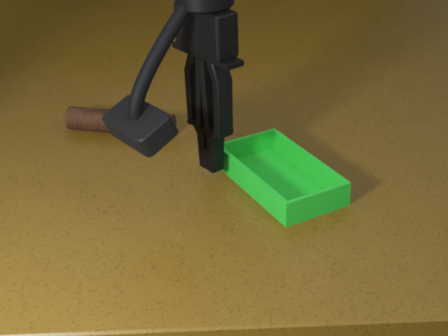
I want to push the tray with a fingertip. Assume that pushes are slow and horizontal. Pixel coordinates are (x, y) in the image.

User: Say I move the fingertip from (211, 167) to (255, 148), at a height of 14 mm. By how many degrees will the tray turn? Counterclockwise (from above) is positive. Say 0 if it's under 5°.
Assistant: -33

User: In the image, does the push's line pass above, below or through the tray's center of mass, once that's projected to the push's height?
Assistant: Above it

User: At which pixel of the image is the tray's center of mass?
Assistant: (279, 177)
